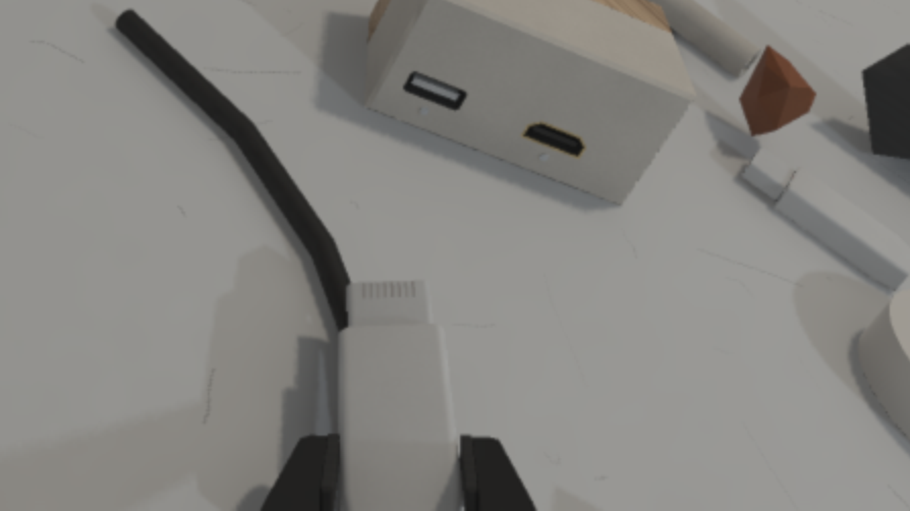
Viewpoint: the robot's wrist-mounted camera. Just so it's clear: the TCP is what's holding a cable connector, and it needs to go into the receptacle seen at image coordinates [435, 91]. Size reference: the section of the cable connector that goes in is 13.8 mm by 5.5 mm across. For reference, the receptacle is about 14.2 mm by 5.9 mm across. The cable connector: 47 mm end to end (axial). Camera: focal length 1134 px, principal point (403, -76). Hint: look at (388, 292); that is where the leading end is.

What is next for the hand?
Tilt the cable connector's back end 4° left, pivoting on its leading end. Roll it 24° clockwise, as seen from its back end. Move the cable connector 9 mm right and 6 mm farther from the camera. Then push it straight in.
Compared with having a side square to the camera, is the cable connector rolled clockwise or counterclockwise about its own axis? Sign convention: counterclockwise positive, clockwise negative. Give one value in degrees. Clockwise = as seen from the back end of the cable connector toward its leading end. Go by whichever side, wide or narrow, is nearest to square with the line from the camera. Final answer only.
-3
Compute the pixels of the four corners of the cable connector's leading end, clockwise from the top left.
(347, 281), (428, 278), (428, 303), (347, 306)
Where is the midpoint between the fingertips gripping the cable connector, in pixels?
(399, 448)
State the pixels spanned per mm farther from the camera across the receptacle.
3.7
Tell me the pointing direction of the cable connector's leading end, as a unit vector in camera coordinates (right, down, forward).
[-0.06, -0.44, 0.90]
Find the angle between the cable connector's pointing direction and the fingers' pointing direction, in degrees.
26
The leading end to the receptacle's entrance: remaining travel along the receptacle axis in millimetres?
69 mm
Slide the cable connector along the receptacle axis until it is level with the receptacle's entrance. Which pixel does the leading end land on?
(393, 70)
